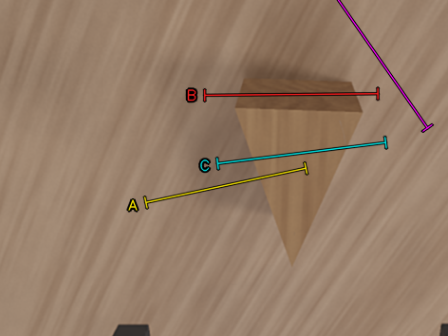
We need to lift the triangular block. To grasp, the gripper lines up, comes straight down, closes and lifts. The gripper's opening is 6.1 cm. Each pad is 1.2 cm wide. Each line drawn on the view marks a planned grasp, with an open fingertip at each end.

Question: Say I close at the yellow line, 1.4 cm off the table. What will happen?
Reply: A finger hits the triangular block on the way in.
